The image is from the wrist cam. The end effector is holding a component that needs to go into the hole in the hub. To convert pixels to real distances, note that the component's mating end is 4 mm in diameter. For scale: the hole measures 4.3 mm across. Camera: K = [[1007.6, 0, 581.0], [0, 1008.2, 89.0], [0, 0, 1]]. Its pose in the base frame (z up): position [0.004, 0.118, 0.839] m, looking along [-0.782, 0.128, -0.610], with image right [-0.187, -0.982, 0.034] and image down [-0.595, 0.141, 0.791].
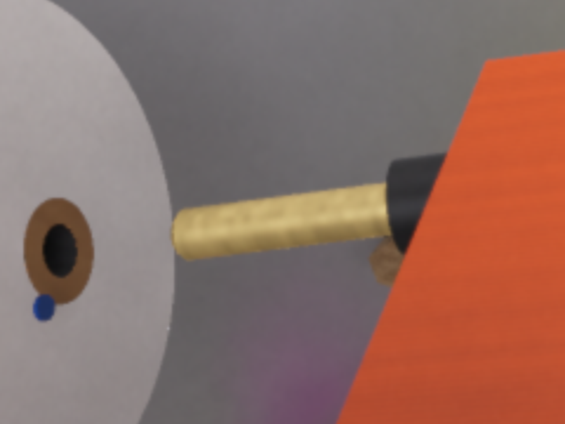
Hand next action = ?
It's lined up and straight, so push it straight in.

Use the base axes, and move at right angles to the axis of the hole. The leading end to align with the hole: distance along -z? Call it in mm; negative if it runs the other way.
0.1

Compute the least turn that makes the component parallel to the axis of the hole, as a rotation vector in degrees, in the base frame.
[0, 0, 0]

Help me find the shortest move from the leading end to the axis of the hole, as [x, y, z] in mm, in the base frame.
[-0.1, 0.0, -0.1]
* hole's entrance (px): (60, 250)
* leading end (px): (180, 235)
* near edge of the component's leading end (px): (170, 236)
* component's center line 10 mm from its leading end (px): (301, 219)
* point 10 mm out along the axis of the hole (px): (177, 235)
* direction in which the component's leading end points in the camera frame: [-0.98, 0.14, 0.12]
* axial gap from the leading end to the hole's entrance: 10.3 mm
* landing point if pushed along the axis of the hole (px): (59, 251)
